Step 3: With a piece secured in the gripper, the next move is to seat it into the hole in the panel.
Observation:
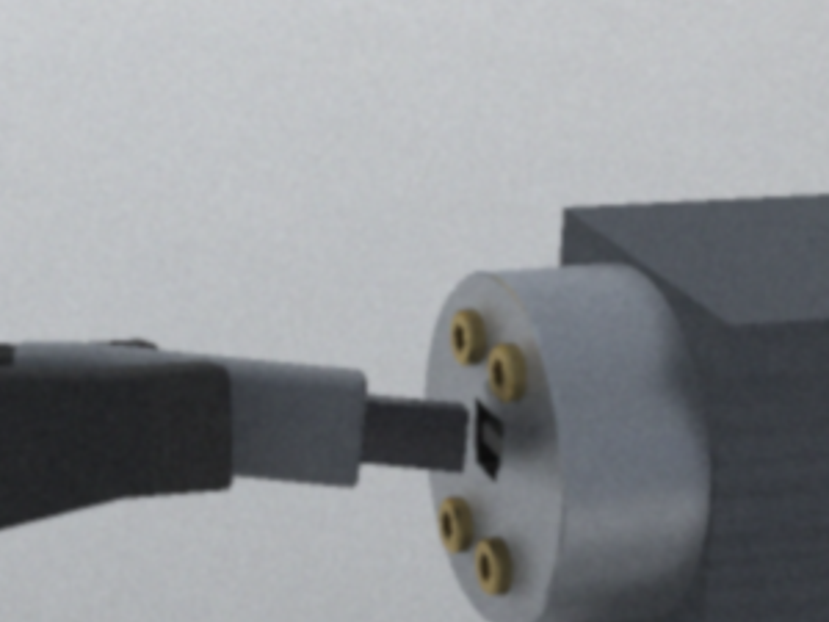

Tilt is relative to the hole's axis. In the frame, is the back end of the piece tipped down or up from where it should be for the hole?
up
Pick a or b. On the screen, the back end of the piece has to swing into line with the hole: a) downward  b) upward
a
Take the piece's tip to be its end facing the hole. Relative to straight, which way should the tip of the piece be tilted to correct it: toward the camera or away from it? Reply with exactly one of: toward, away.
away
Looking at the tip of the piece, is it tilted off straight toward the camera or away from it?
Toward
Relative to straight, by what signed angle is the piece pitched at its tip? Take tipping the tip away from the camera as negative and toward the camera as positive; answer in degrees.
+17°
